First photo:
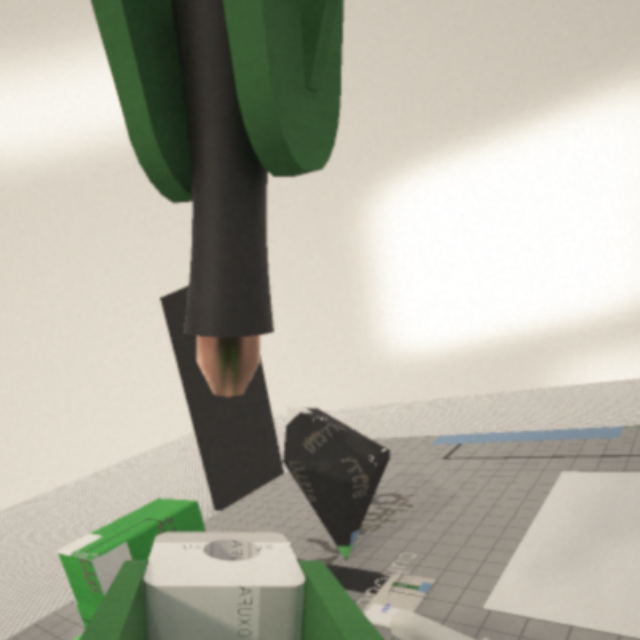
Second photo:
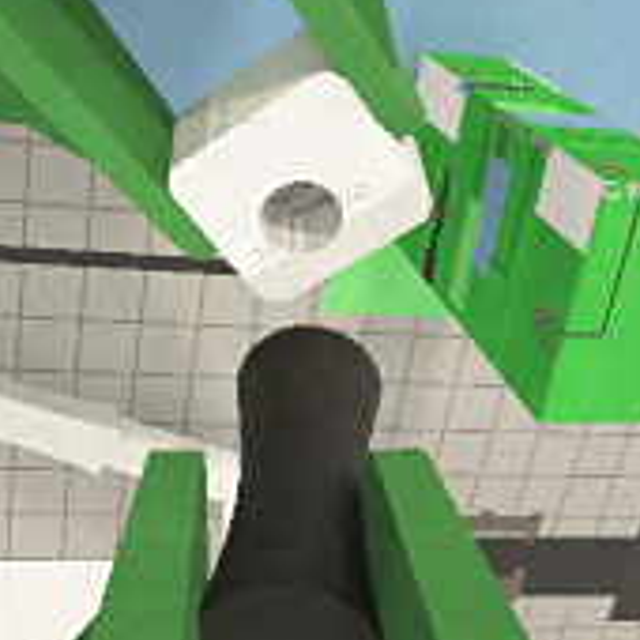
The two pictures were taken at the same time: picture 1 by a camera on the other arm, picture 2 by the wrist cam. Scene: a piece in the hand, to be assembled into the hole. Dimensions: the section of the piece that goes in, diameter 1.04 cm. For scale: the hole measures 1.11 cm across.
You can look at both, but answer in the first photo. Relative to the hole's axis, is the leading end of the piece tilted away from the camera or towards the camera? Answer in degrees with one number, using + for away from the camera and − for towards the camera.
11
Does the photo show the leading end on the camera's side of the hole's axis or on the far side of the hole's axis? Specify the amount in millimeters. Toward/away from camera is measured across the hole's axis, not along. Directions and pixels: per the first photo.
2 mm to the camera's side
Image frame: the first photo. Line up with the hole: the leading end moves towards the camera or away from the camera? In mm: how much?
2 mm away
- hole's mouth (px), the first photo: (231, 549)
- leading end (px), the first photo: (228, 392)
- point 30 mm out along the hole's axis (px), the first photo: (234, 389)
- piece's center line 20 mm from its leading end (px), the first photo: (229, 260)
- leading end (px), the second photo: (312, 343)
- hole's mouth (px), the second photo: (300, 218)
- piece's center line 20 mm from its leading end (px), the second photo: (303, 445)
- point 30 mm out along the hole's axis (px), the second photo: (311, 359)
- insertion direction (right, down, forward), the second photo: [-0.01, -0.60, 0.80]
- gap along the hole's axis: 30 mm
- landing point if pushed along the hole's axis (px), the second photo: (301, 205)
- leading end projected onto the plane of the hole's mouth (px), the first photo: (226, 552)
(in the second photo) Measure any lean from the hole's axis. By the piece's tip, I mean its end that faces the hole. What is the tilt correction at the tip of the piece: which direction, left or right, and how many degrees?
Left, 4°
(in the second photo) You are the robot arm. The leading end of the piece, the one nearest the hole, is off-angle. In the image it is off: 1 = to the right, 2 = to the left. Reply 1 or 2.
1
